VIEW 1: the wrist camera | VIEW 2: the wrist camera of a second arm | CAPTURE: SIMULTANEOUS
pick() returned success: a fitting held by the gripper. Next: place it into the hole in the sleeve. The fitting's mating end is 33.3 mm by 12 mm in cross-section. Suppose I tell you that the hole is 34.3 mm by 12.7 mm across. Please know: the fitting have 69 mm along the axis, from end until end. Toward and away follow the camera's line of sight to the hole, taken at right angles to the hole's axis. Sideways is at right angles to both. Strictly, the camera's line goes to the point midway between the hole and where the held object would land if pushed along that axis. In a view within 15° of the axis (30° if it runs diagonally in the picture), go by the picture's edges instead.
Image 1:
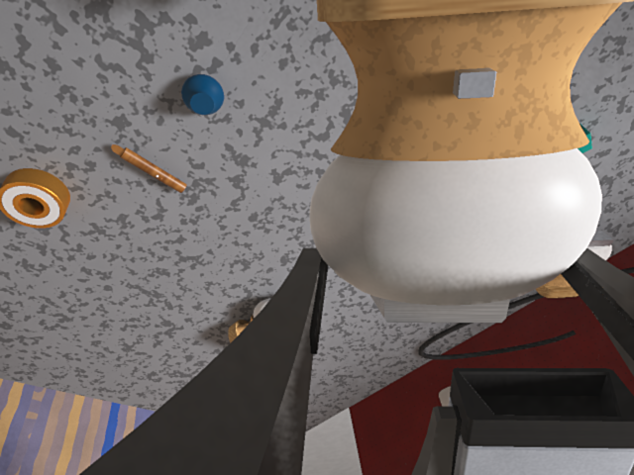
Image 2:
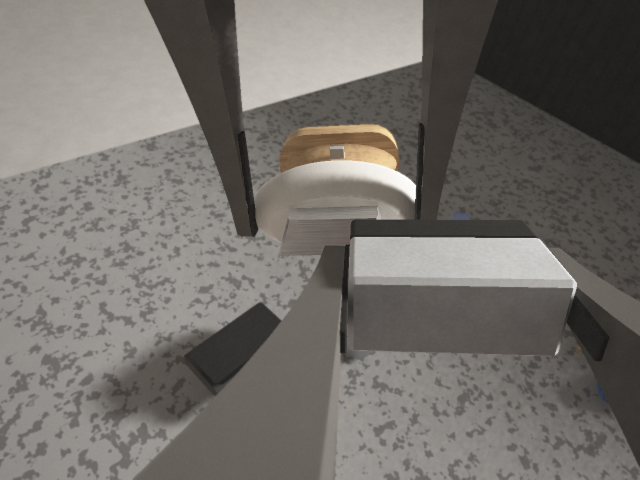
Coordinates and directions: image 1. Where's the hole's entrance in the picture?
(544, 392)
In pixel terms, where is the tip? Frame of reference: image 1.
(439, 306)
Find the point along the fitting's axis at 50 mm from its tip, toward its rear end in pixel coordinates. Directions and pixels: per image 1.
(462, 66)
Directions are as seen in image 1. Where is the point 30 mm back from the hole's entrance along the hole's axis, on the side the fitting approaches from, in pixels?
(573, 279)
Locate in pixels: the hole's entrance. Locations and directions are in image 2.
(433, 252)
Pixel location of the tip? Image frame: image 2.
(333, 237)
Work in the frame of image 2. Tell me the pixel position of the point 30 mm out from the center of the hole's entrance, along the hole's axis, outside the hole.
(418, 205)
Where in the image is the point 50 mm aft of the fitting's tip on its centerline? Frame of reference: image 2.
(338, 174)
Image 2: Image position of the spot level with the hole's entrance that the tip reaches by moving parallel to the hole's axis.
(329, 272)
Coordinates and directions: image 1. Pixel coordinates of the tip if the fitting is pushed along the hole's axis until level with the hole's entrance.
(432, 374)
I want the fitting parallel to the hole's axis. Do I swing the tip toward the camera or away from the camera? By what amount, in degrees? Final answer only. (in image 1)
toward, 3.9°
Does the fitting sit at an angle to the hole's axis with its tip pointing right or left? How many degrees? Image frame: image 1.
left, 0.5°
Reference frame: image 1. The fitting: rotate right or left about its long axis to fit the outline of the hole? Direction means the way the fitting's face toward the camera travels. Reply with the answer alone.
right
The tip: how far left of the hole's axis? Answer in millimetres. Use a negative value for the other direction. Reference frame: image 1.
25
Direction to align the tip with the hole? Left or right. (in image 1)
right
